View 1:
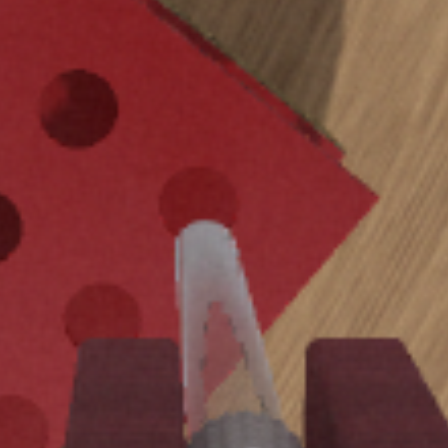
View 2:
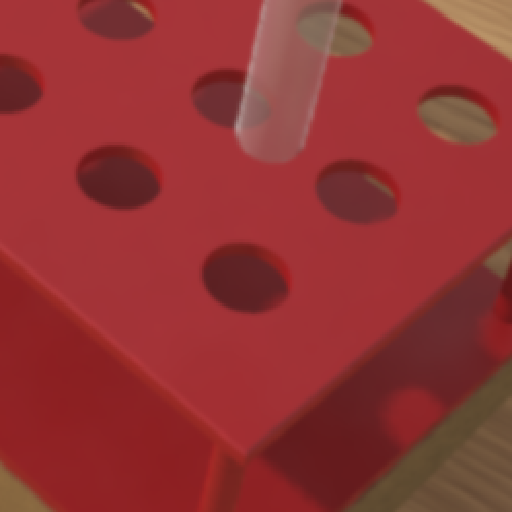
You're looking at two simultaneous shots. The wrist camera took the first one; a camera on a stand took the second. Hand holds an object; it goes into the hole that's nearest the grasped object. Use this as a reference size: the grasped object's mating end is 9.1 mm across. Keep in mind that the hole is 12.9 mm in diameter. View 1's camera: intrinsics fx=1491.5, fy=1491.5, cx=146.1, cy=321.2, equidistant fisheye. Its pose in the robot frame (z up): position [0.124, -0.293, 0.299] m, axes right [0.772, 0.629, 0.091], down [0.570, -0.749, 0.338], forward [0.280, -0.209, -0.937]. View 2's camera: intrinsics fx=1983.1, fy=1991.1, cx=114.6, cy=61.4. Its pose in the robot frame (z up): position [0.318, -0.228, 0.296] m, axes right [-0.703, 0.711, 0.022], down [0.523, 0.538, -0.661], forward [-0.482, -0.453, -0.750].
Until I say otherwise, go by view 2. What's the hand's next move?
It's lined up and straight, so guide it straight in.
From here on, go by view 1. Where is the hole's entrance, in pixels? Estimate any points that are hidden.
x=198, y=205
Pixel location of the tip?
x=205, y=250
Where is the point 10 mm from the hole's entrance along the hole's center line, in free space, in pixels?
x=200, y=217
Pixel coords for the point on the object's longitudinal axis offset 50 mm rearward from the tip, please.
x=221, y=345
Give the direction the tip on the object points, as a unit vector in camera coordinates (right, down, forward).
[0.00, -0.26, 0.97]
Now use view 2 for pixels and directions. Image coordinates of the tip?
x=269, y=139
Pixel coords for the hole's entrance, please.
x=246, y=277
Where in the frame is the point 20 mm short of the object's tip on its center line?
x=296, y=27
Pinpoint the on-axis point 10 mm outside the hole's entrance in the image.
x=257, y=229
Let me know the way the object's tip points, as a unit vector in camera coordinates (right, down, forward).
[-0.11, 0.72, 0.69]
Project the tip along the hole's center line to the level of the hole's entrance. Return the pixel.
x=238, y=276
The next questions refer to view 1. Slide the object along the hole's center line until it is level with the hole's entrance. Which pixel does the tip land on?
x=198, y=212
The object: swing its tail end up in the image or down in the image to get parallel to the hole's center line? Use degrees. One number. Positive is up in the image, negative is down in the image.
-1
